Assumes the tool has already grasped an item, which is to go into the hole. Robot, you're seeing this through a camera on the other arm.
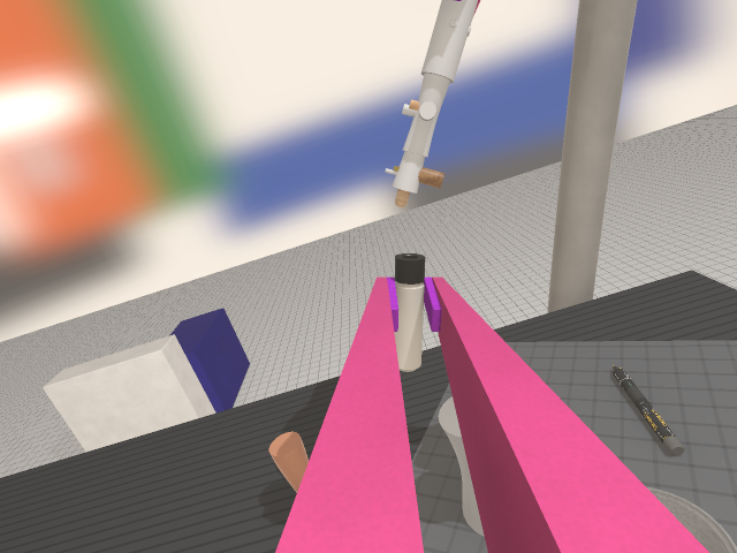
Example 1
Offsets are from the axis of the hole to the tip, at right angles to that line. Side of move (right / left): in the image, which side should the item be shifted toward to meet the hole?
Right

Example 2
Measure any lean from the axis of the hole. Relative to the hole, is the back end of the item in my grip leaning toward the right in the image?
Yes

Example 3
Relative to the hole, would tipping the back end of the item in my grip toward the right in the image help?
No

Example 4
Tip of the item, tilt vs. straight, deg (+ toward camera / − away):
2.6°

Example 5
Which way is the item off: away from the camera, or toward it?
away

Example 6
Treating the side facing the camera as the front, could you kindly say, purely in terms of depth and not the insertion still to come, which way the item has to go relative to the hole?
Toward the front
